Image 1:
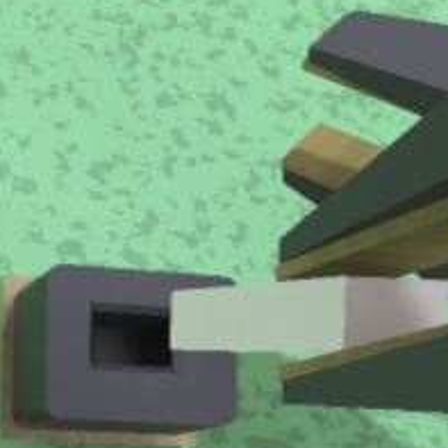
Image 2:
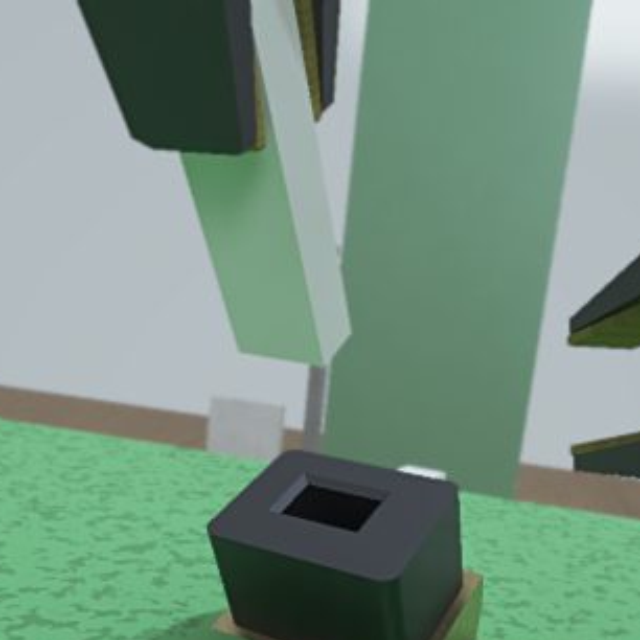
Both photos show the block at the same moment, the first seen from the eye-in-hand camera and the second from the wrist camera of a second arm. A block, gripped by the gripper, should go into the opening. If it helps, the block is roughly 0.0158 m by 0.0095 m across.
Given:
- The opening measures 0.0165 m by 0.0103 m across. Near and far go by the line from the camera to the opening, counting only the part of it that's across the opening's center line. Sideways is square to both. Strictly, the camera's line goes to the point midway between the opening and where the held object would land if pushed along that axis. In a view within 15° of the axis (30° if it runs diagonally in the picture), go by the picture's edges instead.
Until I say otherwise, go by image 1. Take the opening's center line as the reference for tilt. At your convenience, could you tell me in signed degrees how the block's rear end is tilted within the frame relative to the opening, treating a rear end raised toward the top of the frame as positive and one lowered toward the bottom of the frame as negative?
-9°
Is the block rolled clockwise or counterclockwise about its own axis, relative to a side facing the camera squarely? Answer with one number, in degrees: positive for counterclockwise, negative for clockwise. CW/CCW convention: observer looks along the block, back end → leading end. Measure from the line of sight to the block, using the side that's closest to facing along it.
-3
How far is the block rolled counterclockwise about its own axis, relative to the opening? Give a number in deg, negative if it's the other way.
2
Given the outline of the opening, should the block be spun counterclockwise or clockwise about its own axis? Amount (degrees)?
Clockwise, 2 deg
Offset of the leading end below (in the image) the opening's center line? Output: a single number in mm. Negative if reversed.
2.4
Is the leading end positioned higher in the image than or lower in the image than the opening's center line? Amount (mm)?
Lower, 2.4 mm
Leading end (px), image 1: [213, 321]
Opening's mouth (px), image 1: [137, 338]
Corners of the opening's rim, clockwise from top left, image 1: [97, 309], [176, 314], [176, 366], [96, 362]
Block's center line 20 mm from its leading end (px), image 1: [276, 319]
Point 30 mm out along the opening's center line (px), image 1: [203, 310]
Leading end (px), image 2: [295, 343]
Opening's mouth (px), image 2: [329, 501]
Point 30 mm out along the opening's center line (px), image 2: [305, 356]
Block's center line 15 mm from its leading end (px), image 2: [274, 258]
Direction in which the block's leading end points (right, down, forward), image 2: [0.13, 0.70, 0.70]
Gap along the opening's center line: 33.5 mm
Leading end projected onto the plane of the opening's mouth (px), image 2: [323, 509]
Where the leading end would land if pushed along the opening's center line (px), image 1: [138, 351]
